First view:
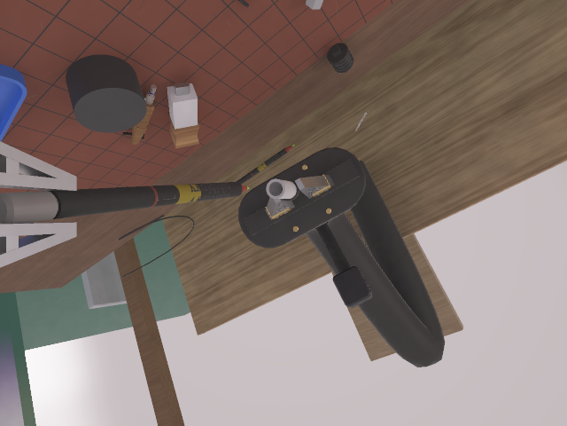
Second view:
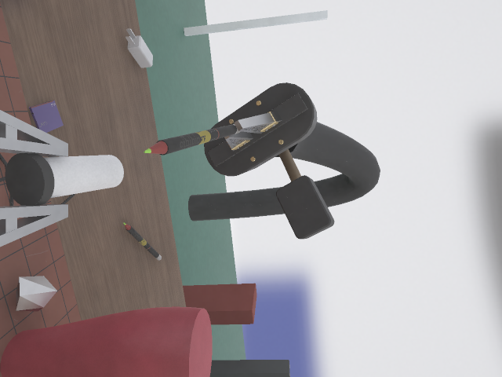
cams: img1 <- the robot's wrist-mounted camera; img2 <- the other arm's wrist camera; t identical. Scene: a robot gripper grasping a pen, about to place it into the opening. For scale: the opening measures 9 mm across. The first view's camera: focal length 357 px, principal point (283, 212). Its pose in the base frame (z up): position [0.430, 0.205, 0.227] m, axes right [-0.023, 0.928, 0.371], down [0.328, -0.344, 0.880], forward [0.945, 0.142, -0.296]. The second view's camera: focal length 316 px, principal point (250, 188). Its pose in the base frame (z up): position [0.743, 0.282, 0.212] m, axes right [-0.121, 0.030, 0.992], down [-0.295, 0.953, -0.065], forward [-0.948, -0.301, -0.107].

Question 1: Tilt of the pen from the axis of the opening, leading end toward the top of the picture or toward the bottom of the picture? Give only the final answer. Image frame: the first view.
Up
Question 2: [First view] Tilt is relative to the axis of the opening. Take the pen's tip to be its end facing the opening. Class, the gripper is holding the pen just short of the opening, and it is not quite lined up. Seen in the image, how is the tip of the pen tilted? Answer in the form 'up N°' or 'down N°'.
up 4°
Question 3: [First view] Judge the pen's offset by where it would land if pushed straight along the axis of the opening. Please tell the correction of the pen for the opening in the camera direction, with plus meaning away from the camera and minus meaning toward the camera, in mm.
-7.8 mm
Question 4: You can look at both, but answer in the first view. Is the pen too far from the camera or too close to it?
Too far from the camera, by 7.8 mm.
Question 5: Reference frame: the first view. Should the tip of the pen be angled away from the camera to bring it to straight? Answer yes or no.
yes
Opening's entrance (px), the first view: (275, 188)
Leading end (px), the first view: (248, 188)
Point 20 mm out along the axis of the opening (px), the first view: (265, 188)
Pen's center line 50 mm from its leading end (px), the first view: (194, 192)
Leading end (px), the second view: (144, 152)
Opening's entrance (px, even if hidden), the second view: (110, 171)
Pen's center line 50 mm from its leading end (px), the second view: (194, 139)
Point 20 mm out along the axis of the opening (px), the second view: (143, 167)
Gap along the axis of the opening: 26.6 mm
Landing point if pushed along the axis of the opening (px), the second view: (101, 153)
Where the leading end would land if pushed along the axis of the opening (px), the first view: (263, 189)
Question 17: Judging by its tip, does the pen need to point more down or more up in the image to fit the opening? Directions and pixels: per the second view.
up
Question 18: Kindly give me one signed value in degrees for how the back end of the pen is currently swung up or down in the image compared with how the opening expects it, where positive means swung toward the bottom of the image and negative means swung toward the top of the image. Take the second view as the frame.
-8°
